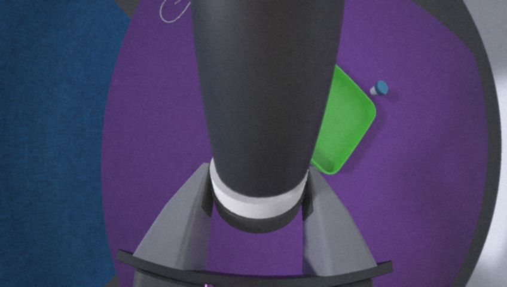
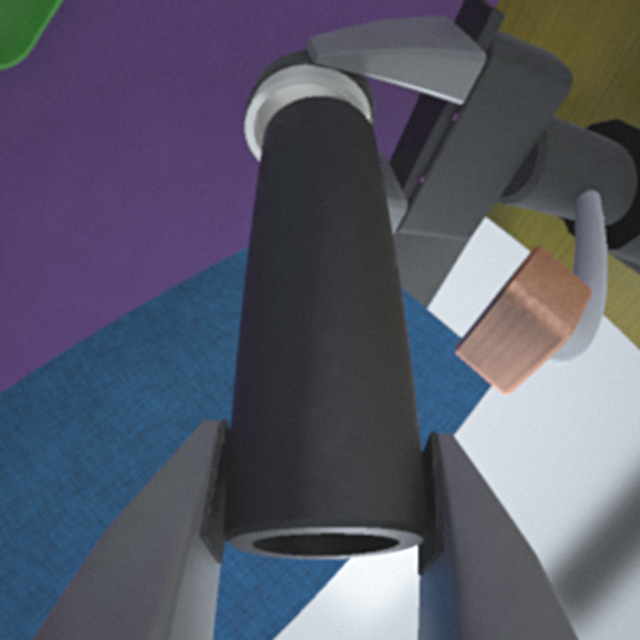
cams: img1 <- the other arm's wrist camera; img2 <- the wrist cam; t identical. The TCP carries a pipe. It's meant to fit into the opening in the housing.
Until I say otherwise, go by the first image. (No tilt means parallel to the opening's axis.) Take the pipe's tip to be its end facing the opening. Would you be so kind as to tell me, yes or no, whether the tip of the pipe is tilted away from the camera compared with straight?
Yes

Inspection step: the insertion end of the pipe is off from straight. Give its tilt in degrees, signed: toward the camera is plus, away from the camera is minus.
-5°

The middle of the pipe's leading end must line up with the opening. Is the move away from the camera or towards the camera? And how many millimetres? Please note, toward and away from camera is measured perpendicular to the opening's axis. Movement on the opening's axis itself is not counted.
4.6 mm away

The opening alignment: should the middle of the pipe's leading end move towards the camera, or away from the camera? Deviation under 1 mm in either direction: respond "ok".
Away
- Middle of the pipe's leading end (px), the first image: [261, 157]
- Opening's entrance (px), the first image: [259, 163]
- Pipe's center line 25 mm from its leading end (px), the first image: [264, 104]
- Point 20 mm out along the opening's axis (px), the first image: [260, 126]
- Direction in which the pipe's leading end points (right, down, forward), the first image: [0.00, 0.75, 0.67]
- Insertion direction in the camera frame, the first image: [-0.01, 0.80, 0.60]
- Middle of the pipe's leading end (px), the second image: [319, 144]
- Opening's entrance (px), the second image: [307, 132]
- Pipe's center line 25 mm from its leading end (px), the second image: [320, 186]
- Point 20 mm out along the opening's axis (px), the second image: [302, 161]
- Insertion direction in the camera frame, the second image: [0.07, -0.85, 0.52]
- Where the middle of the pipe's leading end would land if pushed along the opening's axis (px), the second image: [320, 133]
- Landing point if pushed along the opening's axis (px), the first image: [261, 170]
